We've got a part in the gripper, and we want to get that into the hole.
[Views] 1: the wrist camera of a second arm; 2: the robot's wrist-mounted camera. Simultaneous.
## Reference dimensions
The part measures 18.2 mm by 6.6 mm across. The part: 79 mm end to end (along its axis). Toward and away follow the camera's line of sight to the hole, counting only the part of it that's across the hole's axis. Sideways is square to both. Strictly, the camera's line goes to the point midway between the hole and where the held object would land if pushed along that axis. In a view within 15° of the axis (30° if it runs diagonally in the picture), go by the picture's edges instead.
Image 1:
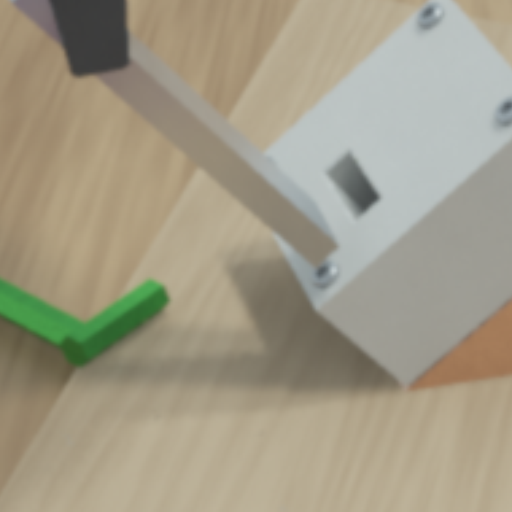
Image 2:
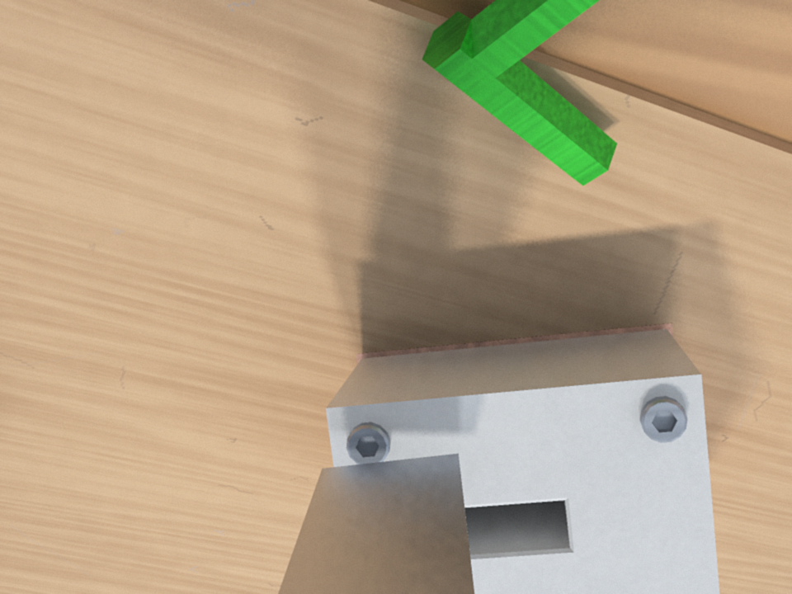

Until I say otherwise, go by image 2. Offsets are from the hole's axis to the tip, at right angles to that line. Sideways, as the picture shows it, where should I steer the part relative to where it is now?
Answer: Further right
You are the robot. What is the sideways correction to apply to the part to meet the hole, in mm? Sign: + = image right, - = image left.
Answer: +15 mm
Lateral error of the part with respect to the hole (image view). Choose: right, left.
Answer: Left
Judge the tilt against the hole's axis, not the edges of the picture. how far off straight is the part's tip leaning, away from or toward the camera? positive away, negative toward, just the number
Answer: +2.8°
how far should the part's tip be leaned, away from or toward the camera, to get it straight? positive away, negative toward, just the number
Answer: -2.8°
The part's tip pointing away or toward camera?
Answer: away
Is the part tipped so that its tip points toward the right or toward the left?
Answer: Its tip points toward the left.
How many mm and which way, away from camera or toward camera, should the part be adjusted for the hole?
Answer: 6 mm away from the camera.
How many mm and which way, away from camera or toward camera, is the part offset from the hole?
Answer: 6 mm toward the camera.
